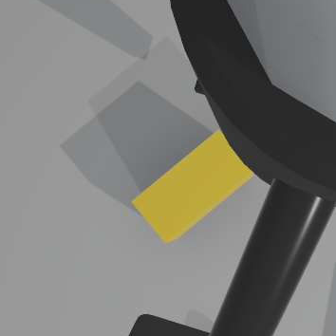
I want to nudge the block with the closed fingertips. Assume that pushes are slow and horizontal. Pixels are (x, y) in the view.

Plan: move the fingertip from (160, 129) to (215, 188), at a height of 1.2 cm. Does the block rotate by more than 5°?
Yes.
